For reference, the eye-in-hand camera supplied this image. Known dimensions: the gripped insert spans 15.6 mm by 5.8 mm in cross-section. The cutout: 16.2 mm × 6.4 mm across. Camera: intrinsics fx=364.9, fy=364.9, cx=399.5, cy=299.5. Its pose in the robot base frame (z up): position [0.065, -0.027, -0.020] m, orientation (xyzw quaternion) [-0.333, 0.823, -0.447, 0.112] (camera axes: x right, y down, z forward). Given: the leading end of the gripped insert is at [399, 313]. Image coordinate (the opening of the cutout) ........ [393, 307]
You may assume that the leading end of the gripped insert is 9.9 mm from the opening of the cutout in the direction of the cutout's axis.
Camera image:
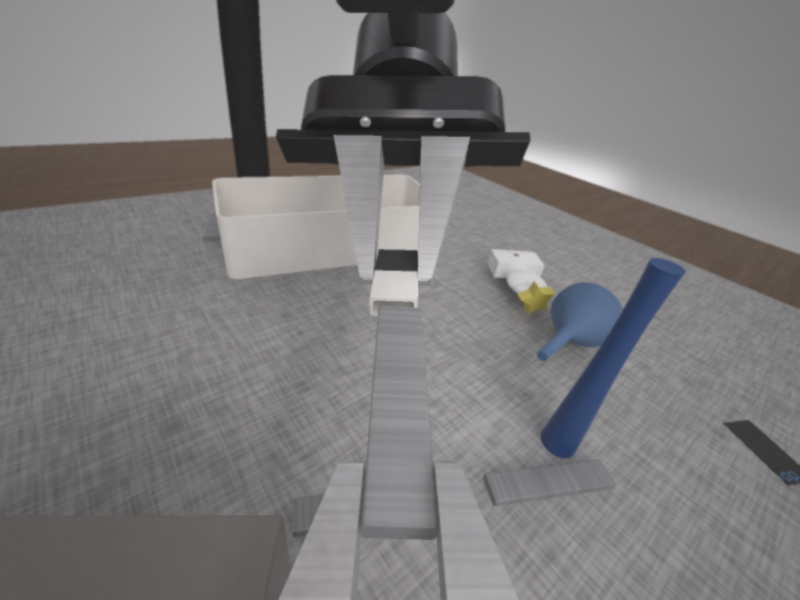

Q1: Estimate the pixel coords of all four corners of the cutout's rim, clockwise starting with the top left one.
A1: [372, 300], [414, 301], [413, 314], [373, 313]
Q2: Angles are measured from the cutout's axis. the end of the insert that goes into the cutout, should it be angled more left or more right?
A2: right
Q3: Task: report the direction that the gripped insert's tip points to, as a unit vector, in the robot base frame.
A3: [0.65, -0.76, 0.02]
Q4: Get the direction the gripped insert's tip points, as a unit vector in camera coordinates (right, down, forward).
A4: [0.00, -0.59, 0.80]
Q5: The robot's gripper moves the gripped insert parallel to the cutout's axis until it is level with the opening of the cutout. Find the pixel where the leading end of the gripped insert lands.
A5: [400, 297]
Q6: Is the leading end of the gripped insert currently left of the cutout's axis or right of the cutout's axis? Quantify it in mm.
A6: 2.5 mm right
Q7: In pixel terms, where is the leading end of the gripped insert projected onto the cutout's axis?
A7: [391, 323]
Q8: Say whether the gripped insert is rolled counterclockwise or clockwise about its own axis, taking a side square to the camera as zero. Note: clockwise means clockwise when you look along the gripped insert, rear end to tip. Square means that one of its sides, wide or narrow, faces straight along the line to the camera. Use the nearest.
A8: Clockwise
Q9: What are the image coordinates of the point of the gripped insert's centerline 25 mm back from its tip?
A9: [399, 363]
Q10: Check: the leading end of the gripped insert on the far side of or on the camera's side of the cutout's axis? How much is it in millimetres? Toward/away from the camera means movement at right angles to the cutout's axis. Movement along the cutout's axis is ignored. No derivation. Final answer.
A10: 5.3 mm to the camera's side
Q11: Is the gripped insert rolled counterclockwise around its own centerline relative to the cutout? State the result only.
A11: No
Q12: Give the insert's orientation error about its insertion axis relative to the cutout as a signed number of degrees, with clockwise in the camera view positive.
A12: 4°
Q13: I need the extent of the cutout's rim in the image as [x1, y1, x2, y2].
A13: [372, 300, 414, 314]
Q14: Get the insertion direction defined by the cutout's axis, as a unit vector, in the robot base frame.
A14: [0.62, -0.78, 0.02]
